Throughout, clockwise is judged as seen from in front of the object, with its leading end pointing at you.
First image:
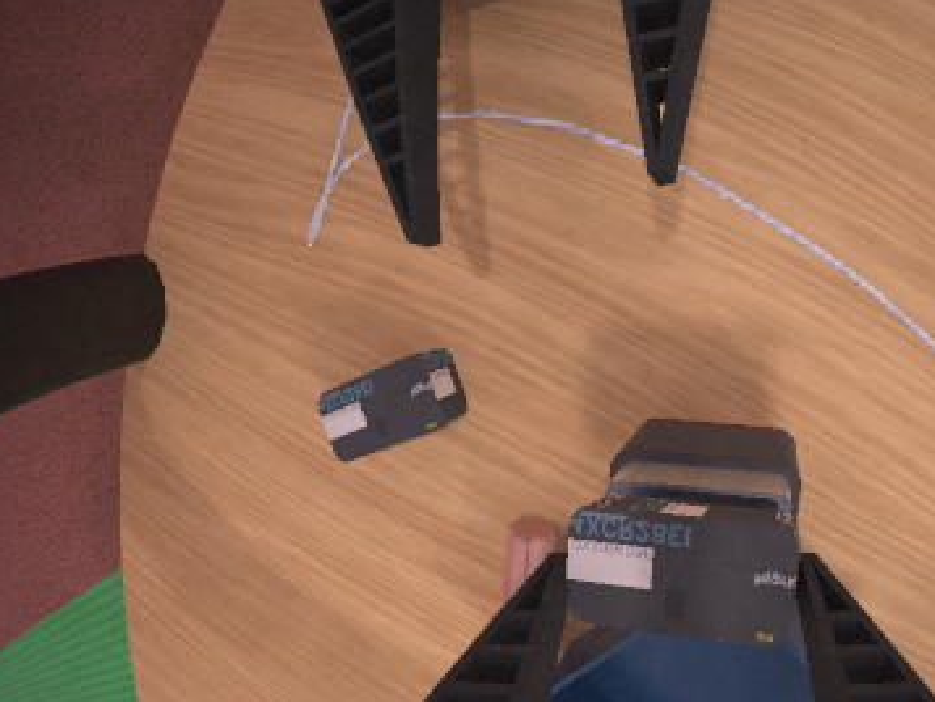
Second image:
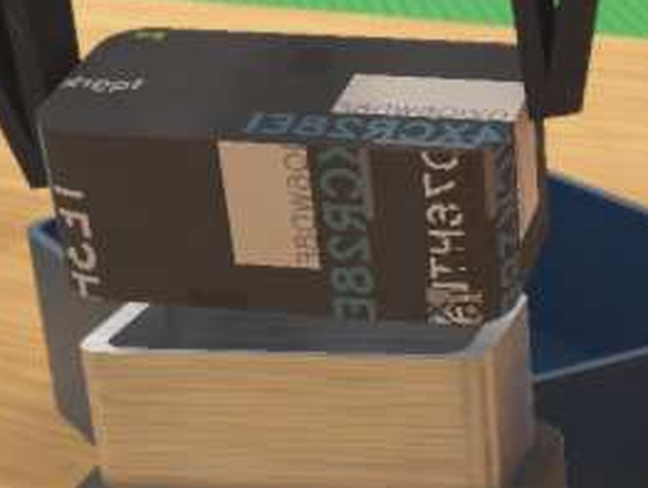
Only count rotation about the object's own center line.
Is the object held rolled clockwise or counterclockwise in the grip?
counterclockwise
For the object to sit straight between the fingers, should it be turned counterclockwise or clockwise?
clockwise
